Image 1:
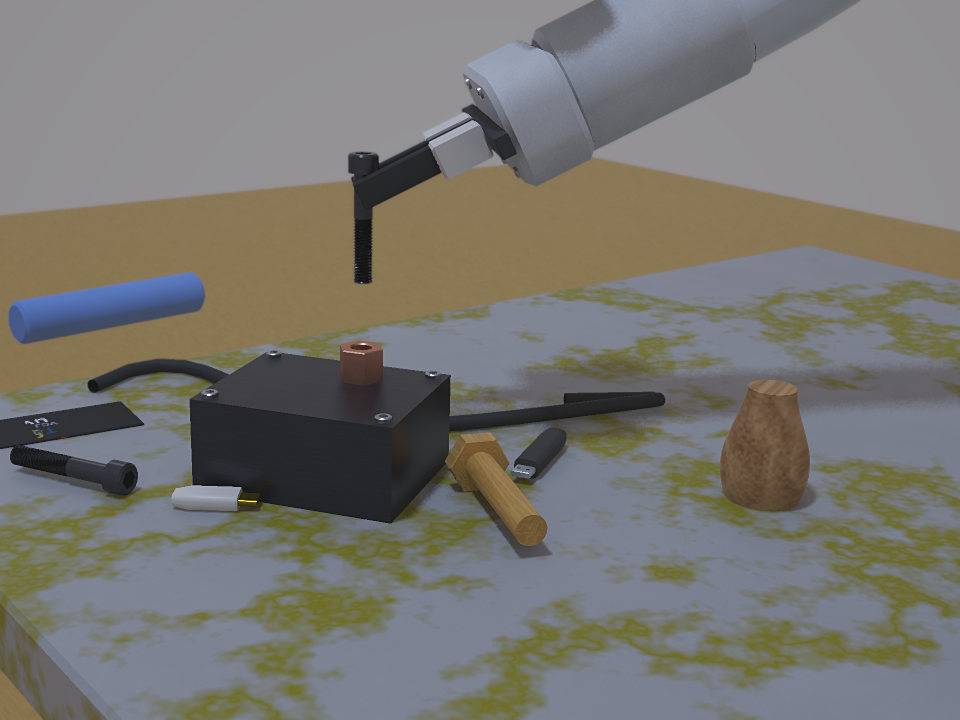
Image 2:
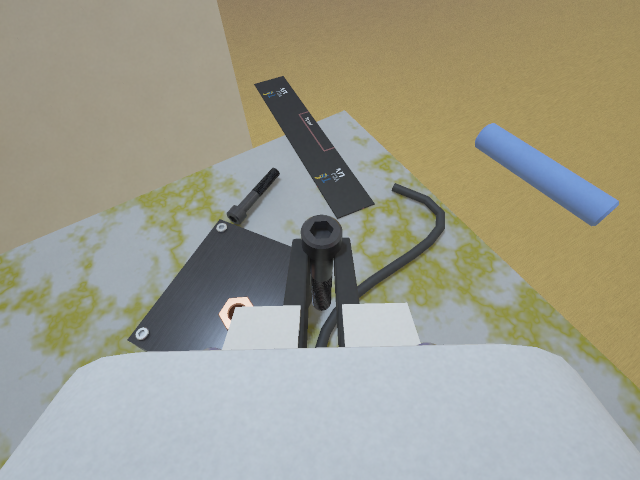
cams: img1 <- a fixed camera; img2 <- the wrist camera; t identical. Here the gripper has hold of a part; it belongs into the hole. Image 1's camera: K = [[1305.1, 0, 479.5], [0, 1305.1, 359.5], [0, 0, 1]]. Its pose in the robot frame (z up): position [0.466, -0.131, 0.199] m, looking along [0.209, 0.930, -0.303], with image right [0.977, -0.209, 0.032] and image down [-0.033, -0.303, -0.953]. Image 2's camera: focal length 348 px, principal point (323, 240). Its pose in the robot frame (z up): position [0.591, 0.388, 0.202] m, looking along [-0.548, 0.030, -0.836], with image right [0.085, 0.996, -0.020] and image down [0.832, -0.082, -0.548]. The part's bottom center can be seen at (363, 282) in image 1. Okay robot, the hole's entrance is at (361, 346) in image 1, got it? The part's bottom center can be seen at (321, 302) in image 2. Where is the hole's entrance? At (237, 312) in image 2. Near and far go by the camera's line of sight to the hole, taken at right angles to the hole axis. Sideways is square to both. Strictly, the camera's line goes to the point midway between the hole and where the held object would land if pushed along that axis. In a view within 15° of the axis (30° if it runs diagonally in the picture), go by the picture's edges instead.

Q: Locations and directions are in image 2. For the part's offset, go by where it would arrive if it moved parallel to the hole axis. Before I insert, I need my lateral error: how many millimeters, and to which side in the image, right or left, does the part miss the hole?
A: 36.0 mm, right
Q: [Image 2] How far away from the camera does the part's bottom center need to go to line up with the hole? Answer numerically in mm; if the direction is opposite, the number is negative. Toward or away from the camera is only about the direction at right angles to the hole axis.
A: 16.3
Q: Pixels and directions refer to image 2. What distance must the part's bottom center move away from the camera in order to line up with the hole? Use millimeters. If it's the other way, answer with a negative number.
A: 16.3
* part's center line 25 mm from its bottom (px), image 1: (363, 222)
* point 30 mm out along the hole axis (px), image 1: (361, 271)
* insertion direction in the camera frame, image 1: [-0.03, 0.95, 0.30]
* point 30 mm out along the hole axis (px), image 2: (219, 283)
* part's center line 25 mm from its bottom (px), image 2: (321, 274)
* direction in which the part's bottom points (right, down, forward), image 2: [0.00, 0.55, 0.84]
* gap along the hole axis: 15.6 mm
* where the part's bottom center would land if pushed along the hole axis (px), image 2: (322, 316)
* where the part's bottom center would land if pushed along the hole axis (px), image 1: (362, 318)
